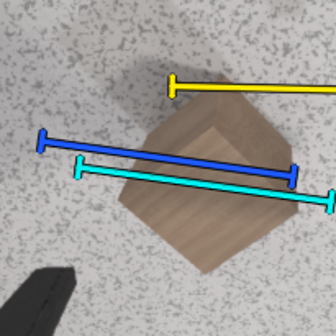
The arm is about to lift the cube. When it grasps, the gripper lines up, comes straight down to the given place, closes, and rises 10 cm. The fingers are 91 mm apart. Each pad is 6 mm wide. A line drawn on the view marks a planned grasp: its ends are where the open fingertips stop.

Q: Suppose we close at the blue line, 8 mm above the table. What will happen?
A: It slips out as the fingers close.
